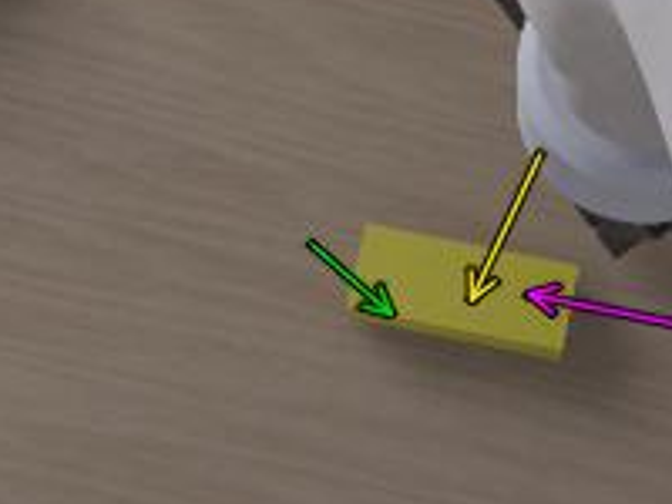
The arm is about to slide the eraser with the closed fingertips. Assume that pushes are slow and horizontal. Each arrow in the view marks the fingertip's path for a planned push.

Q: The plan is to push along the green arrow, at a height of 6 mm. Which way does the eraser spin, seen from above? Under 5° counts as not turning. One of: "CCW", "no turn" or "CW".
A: CCW
